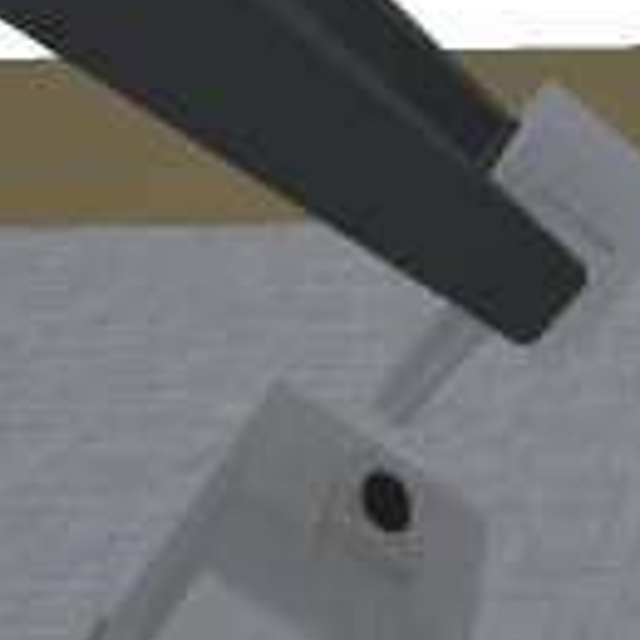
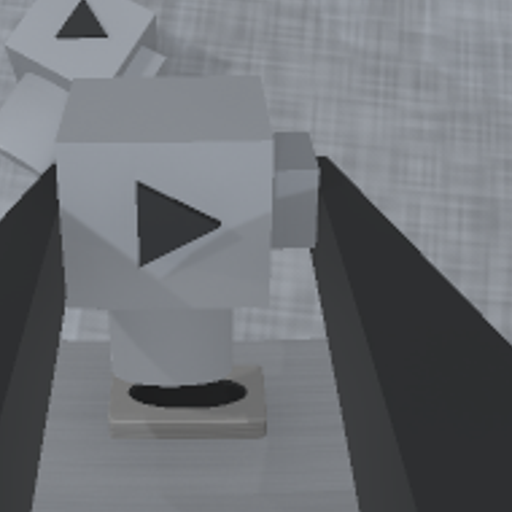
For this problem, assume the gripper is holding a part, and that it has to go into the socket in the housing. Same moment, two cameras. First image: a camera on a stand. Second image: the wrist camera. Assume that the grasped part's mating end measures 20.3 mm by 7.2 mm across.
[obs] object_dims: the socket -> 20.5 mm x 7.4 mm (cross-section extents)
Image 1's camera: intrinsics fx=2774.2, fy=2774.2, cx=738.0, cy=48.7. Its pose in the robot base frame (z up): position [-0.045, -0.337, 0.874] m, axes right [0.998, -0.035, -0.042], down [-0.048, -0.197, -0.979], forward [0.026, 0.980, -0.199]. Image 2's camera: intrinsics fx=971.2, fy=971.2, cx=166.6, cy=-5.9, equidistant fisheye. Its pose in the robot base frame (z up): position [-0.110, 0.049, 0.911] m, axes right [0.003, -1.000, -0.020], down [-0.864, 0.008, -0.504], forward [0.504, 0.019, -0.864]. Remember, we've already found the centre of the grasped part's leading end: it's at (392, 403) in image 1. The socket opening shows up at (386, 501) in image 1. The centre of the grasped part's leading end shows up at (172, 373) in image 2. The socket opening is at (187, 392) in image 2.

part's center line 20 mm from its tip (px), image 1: (481, 302)
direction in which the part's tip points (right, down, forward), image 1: [-0.66, 0.75, 0.12]
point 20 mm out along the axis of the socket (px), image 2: (187, 310)
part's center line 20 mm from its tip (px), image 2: (169, 276)
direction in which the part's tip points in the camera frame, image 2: [0.02, 0.96, 0.28]
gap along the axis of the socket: 12.0 mm
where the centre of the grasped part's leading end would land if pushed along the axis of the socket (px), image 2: (172, 421)
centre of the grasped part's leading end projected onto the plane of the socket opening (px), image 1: (346, 467)
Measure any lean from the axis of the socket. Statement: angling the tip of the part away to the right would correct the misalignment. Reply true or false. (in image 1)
true
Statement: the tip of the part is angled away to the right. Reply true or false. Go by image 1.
false
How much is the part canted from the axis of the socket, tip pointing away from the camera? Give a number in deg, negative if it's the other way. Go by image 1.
-1
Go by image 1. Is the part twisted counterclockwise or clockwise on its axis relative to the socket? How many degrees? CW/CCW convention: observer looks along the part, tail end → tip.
0°
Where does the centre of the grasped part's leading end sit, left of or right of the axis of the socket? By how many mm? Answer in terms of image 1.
7.6 mm left
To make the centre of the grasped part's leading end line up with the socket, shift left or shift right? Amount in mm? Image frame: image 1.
7.6 mm right
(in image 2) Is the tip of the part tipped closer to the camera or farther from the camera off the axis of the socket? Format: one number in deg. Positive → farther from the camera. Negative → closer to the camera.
-6
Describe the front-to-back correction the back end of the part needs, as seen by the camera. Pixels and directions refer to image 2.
Leaning toward the camera
